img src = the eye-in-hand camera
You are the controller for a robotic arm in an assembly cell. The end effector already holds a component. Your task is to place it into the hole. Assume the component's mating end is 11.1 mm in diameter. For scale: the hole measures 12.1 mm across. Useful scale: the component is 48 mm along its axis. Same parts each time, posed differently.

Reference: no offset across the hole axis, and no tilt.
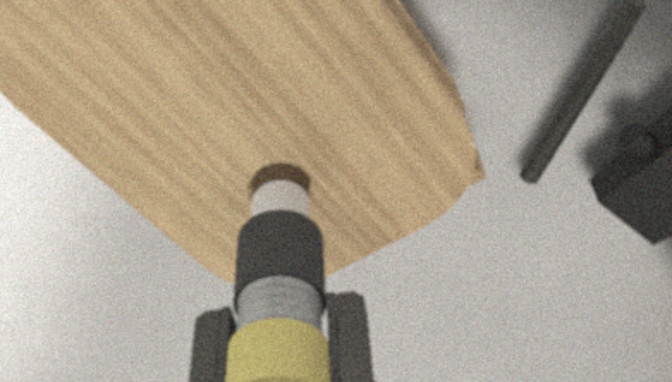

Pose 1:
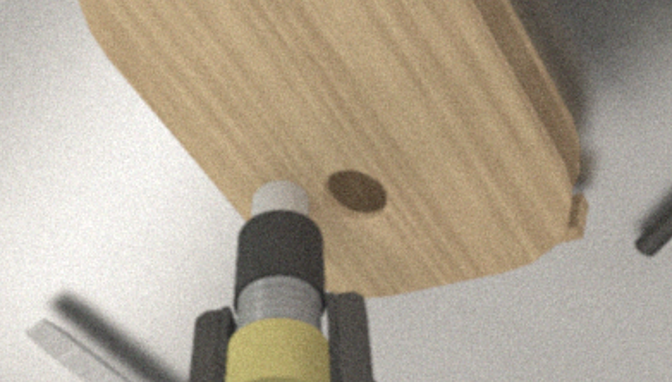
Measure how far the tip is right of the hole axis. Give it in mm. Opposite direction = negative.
-12.4
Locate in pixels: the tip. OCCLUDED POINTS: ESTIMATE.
[280, 201]

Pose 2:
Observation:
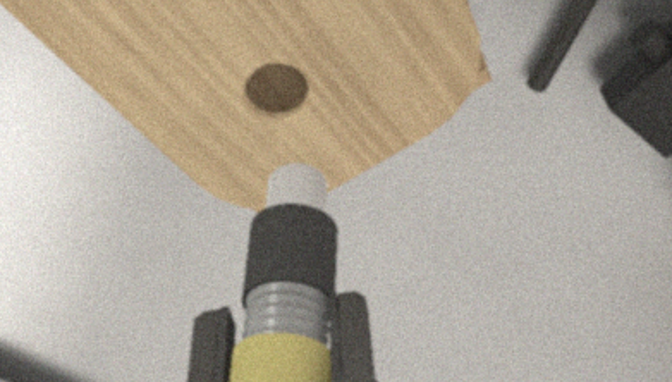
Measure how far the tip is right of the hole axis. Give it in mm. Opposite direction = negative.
+3.9
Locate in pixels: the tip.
[297, 182]
